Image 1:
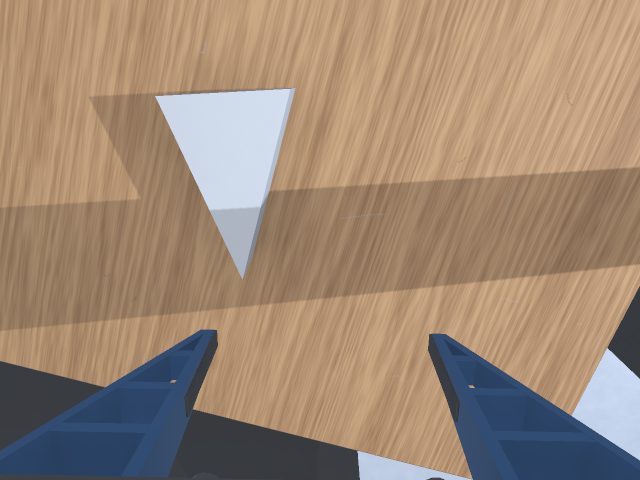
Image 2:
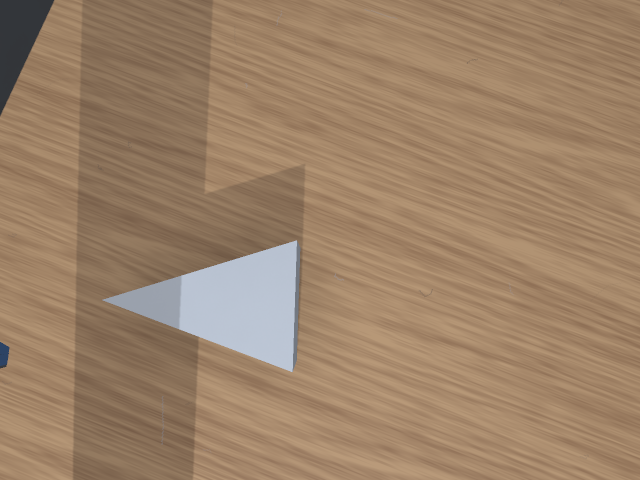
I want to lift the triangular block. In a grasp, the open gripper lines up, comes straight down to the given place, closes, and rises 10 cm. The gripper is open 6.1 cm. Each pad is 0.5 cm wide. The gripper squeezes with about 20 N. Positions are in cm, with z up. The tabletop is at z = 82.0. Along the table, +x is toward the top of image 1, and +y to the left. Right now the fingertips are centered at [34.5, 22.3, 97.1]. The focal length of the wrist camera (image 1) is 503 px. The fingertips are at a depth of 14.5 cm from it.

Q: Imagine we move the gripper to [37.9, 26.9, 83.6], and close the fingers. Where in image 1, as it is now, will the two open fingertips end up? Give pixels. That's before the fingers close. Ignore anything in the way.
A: [179, 154] and [295, 156]

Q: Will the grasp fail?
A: No.
